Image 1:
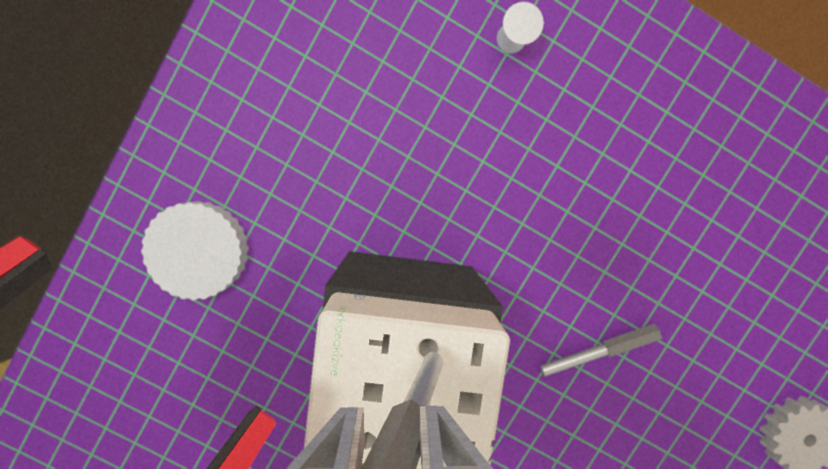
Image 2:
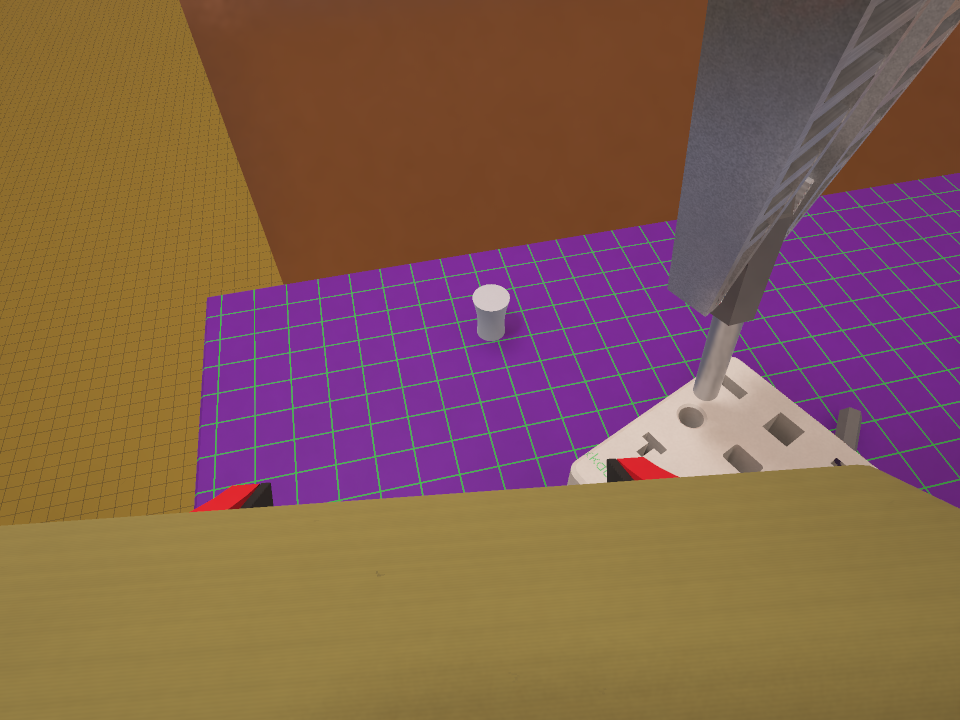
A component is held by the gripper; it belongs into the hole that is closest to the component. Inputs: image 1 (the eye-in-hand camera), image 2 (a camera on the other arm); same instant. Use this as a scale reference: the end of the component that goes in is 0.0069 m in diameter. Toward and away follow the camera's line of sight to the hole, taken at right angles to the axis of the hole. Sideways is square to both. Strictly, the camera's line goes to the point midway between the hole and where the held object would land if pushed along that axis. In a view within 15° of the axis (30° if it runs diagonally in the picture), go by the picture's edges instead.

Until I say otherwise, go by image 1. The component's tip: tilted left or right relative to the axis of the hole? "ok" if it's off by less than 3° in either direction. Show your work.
Tip at (433, 361)
50 mm back along its center line: (403, 435)
If it were straight, that would be at (446, 439)
The difference has a component of 42.1 px left
At about 4.11 px/mm, that's 42.1 / 4.11 = 10.2 mm
Its rear end leans asin(10.2 / 50) = 12° that way, so its tip points right
Final answer: right
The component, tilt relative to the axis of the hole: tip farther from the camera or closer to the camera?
farther
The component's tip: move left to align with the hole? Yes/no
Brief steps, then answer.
Tip at (433, 361), hole at (428, 349)
Gap along the axis ≈ 12.4 mm
Pushed straight in, it lands at (431, 349)
Its miss has a component of 3.0 px right
Scale that way ≈ 2.71 px/mm
Offset = 3.0 / 2.71 = 1.1 mm
Final answer: yes
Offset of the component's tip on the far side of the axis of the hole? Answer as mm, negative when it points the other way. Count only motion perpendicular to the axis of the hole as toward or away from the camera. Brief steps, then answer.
Image 1: tip at (433, 361), hole at (428, 349)
Image 2: tip at (705, 390), hole at (691, 416)
Let g be the gap along the axis, d the offset away from image 1's camera, and s the offset to the right in image 1
s ≈ 1.1 mm
In image 1 it looks 4.5 mm out along the axis: 0.34 g + 0.94 d - 0.01 s = 4.5
In image 2 it looks 8.3 mm out along the axis: 0.61 g - 0.08 d + 0.79 s = 8.3
Solving: g = 12.2 mm, d = 0.4 mm
Final answer: 0.4
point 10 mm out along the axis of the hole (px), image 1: (429, 359)
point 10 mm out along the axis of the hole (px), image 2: (701, 396)
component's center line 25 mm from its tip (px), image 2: (720, 344)
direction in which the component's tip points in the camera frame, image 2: [0.17, 0.50, 0.85]
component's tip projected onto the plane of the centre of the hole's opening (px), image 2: (694, 414)
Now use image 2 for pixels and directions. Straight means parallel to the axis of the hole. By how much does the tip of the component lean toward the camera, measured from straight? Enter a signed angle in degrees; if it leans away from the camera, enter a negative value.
-12°
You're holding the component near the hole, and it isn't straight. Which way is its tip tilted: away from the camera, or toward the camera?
away
